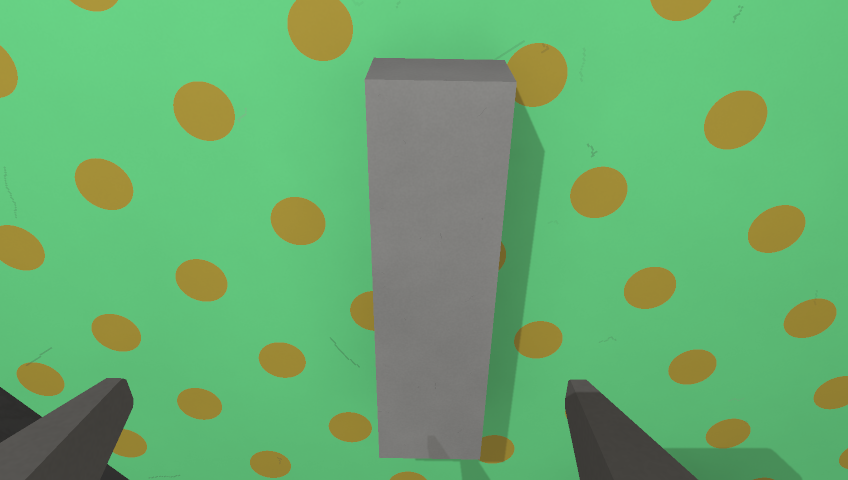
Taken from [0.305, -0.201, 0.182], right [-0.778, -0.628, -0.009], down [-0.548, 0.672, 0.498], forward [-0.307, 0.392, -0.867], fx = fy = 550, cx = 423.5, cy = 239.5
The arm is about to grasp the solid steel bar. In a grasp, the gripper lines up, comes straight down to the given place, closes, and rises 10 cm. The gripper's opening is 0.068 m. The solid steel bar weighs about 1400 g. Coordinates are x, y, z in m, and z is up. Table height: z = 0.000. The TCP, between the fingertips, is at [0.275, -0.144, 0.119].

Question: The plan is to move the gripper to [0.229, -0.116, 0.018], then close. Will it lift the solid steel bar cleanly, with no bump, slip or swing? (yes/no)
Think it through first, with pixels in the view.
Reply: Open fingertips: [348, 288] and [537, 289]
Their height above the table: 0.018 m
Way in: clear.
The fingers overlap it by 0.010 m from their tips.
Width at the pads: 0.041 m
Once gripped, the pads press on it head-on.
Weight: about 1400 g
Center of mass: [433, 284], 0.001 m horizontally from the middle of where it's gripped
The pads can hold that.
Answer: yes

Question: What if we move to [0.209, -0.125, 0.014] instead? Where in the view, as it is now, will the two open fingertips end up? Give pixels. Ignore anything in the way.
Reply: [408, 294] and [591, 295]

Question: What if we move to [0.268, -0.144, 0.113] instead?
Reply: [188, 381] and [588, 382]
